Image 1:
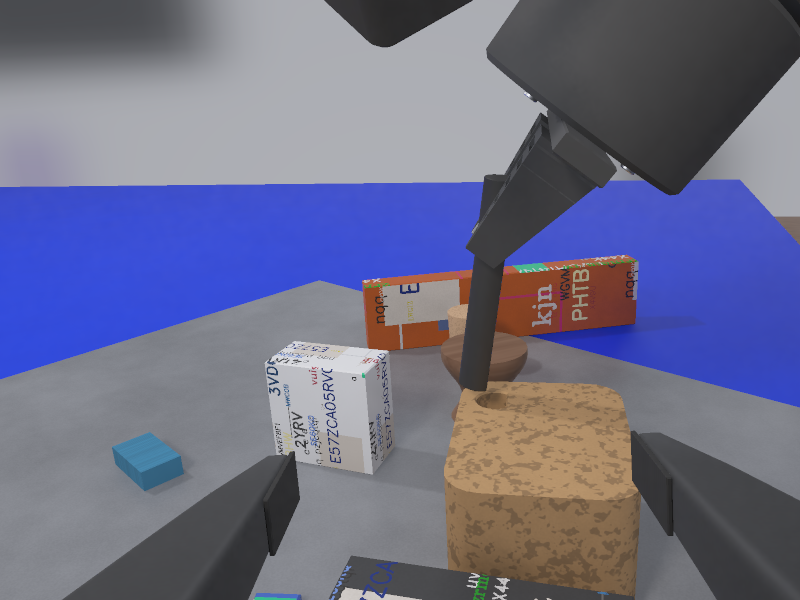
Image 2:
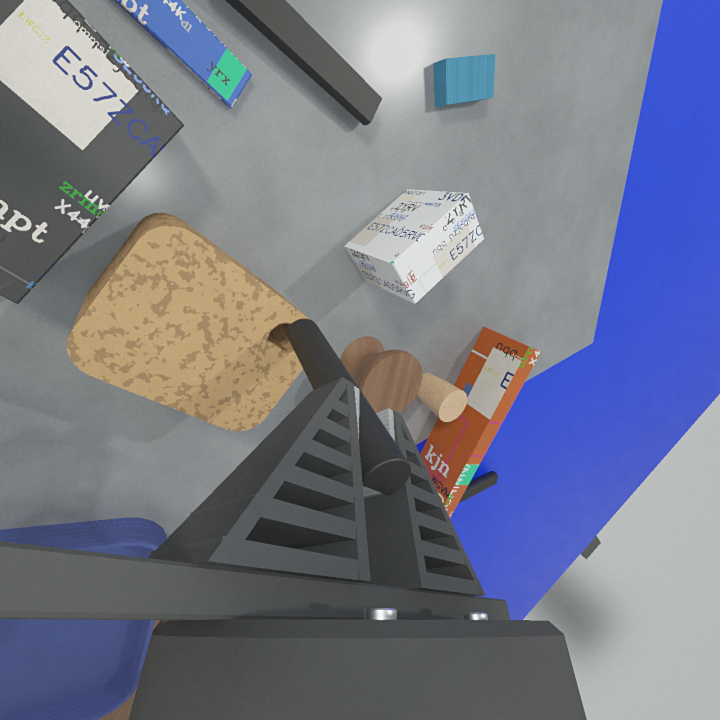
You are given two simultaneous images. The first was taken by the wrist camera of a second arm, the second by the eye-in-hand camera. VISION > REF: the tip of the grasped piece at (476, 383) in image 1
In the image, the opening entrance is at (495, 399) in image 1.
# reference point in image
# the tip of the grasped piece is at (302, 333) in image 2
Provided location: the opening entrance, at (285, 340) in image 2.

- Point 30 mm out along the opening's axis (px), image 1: (494, 324)
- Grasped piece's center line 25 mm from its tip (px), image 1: (485, 321)
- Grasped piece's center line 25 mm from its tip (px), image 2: (321, 366)
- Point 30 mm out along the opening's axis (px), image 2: (312, 371)
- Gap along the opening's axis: 6 mm
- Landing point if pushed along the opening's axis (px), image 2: (297, 328)
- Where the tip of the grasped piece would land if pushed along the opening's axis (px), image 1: (477, 397)
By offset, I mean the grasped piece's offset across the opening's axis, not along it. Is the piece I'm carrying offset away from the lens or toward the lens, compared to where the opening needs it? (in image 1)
It's offset away from the lens.
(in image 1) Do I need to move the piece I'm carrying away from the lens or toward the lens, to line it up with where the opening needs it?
I need to move it toward the lens.
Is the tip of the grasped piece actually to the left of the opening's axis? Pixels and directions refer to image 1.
Yes
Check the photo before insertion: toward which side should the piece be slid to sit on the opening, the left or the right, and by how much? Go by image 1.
The right, 7 mm
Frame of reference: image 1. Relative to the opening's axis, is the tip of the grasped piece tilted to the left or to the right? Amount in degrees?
8.2° left
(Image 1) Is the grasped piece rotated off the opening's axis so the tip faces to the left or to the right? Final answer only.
Left
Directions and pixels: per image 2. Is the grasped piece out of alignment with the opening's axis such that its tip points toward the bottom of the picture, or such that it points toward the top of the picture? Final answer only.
Up
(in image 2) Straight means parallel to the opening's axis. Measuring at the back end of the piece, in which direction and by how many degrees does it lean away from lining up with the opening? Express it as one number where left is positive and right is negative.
+5.8°
